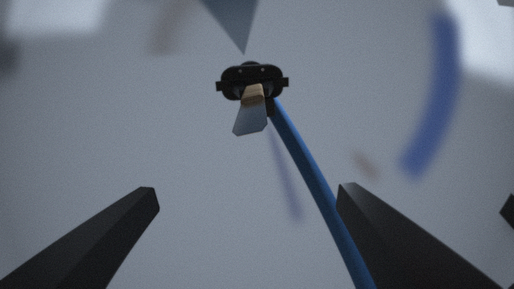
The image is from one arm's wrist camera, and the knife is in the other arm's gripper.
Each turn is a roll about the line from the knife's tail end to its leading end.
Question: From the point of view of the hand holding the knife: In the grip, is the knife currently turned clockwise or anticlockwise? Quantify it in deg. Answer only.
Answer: 10° clockwise
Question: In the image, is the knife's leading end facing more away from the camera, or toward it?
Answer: toward
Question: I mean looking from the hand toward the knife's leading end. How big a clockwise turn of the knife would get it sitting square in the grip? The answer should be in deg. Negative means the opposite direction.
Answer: -10
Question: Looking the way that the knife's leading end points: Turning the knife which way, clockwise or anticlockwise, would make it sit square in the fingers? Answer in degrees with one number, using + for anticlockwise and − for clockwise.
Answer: +10
